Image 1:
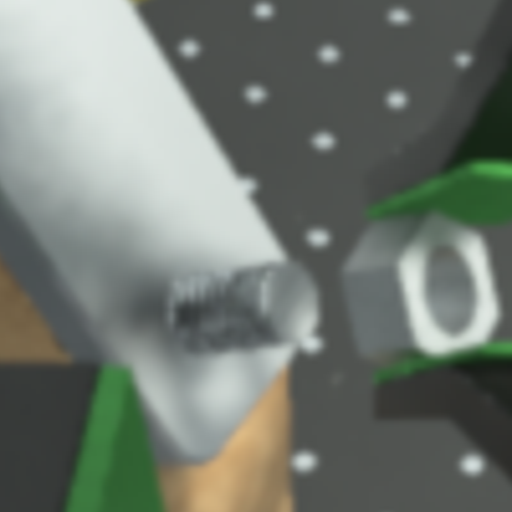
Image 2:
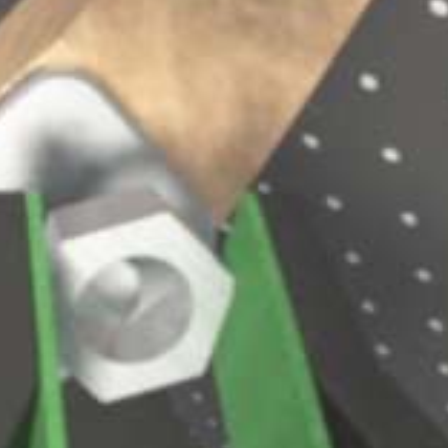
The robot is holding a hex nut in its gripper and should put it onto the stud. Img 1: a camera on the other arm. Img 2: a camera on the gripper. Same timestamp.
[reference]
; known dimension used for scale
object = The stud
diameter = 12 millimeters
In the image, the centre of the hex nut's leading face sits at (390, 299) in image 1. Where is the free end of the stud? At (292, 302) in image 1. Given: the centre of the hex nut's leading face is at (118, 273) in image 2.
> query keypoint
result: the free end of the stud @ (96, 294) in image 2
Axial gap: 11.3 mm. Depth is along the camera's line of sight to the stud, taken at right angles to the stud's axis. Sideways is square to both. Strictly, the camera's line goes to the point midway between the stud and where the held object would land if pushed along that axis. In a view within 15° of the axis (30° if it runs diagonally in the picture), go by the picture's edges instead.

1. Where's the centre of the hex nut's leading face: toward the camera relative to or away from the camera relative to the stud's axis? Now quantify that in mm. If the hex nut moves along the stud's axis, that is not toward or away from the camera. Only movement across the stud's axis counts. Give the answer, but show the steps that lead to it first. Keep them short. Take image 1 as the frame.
Image 1: leading end at (390, 299), stud at (292, 302)
Image 2: leading end at (118, 273), stud at (96, 294)
Let g be the gap along the axis, d the offset away from image 1's camera, and s the offset downward in image 1
s ≈ 1.6 mm
In image 1 it looks 13.3 mm out along the axis: 0.76 g + 0.65 d = 13.3
In image 2 it looks -1.2 mm out along the axis: 0.43 g - 0.88 d + 0.2 s = -1.2
Solving: g = 11.3 mm, d = 7.2 mm
Answer: 7.2 mm away
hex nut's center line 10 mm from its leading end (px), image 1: (449, 290)
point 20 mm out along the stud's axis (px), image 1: (407, 285)
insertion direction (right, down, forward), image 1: [-0.84, 0.08, 0.53]
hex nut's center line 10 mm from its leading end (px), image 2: (135, 310)
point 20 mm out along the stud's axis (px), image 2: (124, 368)
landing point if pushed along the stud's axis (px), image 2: (102, 239)
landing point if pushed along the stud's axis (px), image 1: (327, 308)
